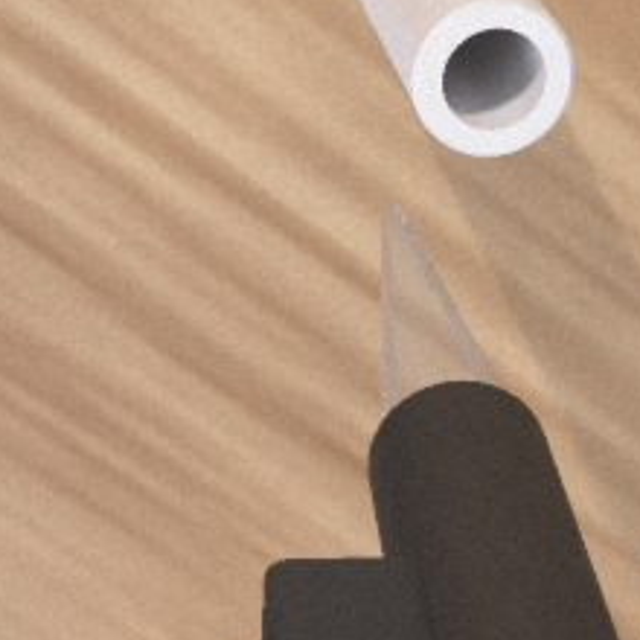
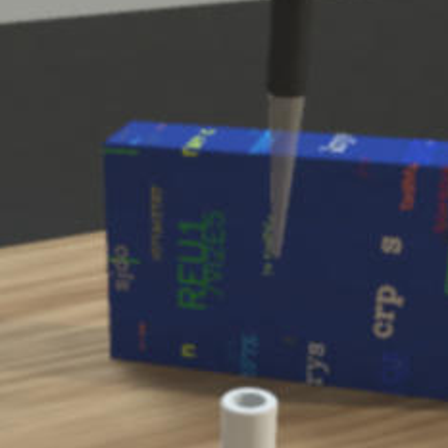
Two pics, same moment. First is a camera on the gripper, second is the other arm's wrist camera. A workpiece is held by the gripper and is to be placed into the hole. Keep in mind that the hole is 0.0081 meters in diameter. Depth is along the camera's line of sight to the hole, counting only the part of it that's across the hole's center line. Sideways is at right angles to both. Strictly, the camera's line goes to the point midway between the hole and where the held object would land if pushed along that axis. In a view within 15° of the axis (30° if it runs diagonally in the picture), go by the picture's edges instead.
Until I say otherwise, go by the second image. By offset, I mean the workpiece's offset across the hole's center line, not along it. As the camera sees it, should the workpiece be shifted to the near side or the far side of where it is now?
the near side

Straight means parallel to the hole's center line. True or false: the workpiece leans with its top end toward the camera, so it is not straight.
False

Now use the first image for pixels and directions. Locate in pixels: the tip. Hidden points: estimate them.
[391, 214]

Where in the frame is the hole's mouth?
[494, 79]

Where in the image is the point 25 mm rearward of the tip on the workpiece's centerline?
[433, 373]

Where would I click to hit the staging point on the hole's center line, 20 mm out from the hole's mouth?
[548, 162]

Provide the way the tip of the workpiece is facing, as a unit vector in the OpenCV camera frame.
[0.02, -0.41, 0.91]

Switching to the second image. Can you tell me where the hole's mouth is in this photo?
[249, 400]

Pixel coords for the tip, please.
[275, 256]

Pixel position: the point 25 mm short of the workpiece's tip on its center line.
[283, 142]

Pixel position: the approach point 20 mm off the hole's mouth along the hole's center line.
[252, 319]

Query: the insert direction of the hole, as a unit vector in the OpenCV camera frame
[0.02, 0.86, 0.51]

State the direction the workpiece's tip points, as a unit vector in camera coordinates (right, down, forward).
[-0.01, 0.88, 0.47]

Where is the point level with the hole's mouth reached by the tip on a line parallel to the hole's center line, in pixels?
[270, 379]

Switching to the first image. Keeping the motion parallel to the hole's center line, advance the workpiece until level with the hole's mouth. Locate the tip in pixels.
[335, 80]

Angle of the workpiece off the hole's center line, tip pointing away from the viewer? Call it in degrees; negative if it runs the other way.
2

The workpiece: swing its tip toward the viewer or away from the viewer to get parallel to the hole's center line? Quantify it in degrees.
2° toward

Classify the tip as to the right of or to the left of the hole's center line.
Left

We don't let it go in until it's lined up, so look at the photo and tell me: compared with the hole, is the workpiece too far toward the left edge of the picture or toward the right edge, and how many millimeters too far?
Toward the left edge, 10.6 mm
